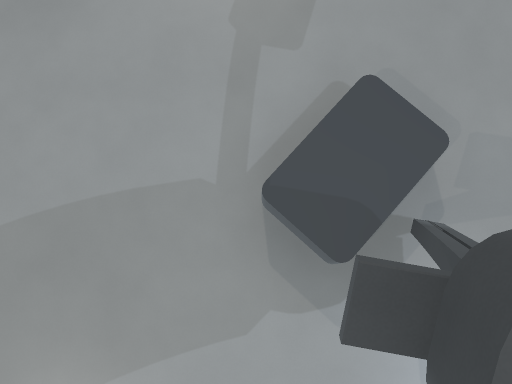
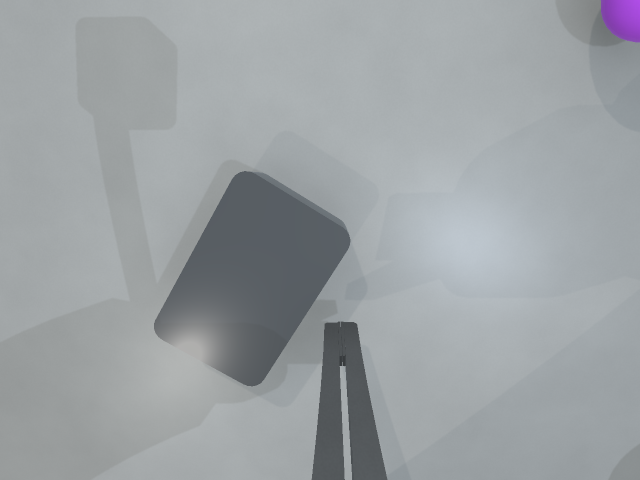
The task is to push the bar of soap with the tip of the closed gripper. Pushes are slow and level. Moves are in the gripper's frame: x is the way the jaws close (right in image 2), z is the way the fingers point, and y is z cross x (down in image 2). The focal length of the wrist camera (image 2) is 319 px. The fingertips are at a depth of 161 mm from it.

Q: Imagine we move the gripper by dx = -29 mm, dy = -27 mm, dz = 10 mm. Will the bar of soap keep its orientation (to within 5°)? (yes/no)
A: no

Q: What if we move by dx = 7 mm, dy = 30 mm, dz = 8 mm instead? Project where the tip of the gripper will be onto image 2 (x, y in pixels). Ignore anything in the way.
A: (351, 354)

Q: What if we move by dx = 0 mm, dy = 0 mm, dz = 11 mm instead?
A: (339, 310)
